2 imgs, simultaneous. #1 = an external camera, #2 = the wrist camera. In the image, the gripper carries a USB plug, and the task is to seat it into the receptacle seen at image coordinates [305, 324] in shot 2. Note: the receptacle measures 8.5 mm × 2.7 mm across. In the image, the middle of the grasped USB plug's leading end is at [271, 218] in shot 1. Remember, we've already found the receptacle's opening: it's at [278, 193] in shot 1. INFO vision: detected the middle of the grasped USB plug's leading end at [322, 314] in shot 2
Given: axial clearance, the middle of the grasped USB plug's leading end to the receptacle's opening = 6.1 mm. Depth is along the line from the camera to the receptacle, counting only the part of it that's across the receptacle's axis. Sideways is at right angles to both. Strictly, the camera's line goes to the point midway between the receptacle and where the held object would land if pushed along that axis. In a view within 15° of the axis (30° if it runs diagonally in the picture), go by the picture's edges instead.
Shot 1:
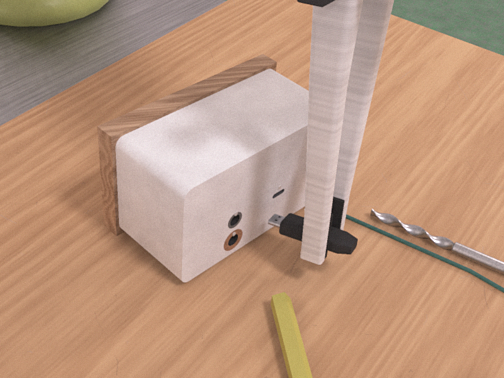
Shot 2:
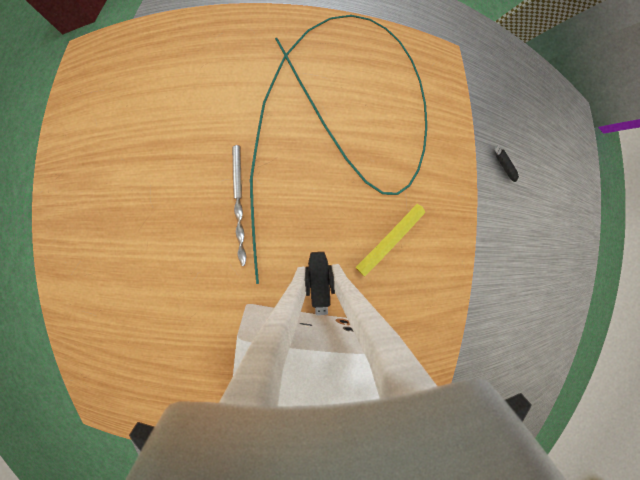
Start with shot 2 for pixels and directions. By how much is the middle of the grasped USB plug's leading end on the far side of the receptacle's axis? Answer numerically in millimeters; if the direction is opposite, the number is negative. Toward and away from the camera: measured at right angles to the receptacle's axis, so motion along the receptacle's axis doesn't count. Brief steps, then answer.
Shot 2: tip at [322, 314], receptacle at [305, 324]
Shot 1: tip at [271, 218], receptacle at [278, 193]
Let g be the gap along the axis, d the offset away from shot 2's camera, and s the offset to the right in shot 2
s ≈ 8.8 mm
In shot 2 it looks 8.7 mm out along the axis: 0.93 g + 0.38 d - 0.01 s = 8.7
In shot 1 it looks 11.8 mm across the axis (down is positive): 0.83 d + 0.56 s = 11.8
Solving: g = 6.1 mm, d = 8.3 mm
So: +8.3
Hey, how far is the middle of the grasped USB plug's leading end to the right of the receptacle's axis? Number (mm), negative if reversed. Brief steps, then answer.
Tip at [322, 314], receptacle at [305, 324]
Gap along the axis ≈ 6.1 mm
Pushed straight in, it lands at [320, 322]
Its miss has a component of 13.5 px right
Scale that way ≈ 1.53 px/mm
Offset = 13.5 / 1.53 = 8.8 mm
So: +8.8
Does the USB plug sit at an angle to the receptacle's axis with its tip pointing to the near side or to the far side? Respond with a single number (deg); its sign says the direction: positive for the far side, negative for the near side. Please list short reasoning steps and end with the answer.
If it were straight, the USB plug would be seen about 71° from end-on
It's seen about 62° from end-on
Its tail end leans 71 - 62 = 9° to the near side, so its tip points to the far side
So: +9
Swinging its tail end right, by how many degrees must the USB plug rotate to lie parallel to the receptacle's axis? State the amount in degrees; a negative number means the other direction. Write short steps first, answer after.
Tip at [322, 314]
30 mm back along its center line: [318, 272]
If it were straight, that would be at [331, 271]
The difference has a component of 12.3 px left
At about 1.58 px/mm, that's 12.3 / 1.58 = 7.8 mm
Its tail end leans asin(7.8 / 30) = 15° that way, so its tip points right
So: +15
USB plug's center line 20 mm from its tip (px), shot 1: [309, 231]
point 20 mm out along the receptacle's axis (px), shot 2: [312, 295]
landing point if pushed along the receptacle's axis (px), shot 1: [262, 212]
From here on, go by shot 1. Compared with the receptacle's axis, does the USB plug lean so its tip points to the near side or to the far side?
near side
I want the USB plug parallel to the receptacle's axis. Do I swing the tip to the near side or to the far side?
far side
